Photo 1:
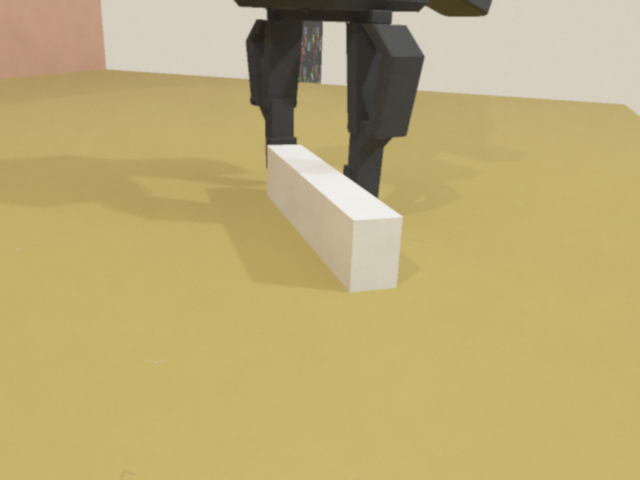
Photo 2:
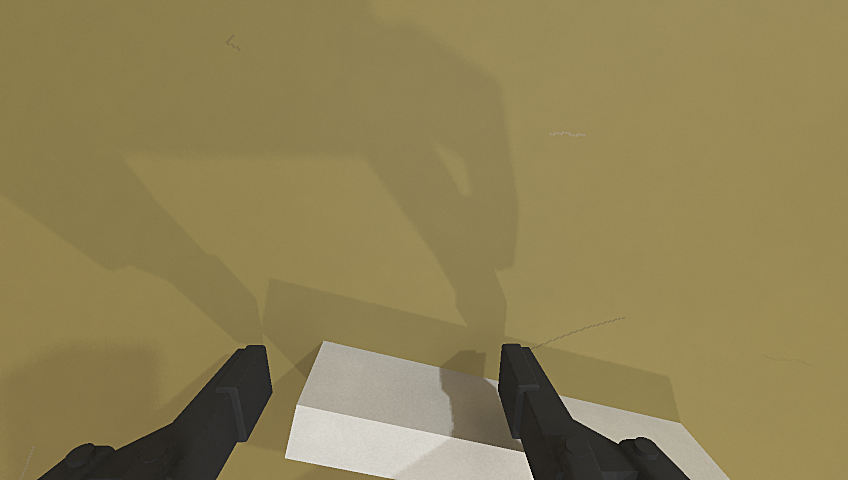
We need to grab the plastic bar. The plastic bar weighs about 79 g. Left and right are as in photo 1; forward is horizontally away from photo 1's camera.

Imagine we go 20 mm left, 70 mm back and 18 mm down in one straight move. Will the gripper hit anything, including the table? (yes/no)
yes
